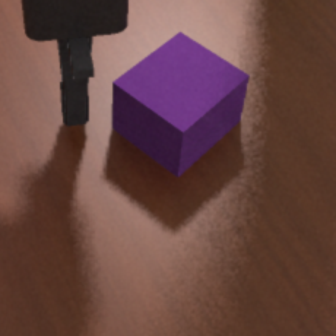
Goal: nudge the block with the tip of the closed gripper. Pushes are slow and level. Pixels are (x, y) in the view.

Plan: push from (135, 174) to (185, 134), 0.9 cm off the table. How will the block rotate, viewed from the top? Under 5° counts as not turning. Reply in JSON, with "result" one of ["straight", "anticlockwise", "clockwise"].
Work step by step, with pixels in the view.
In the view, it goes mostly right.
The center of mass is at (179, 102). Projected to the push's height, it's at (177, 115).
The push's line passes below the center of mass.
Pushing right, below the center of mass, turns it counterclockwise.
Answer: {"result": "anticlockwise"}
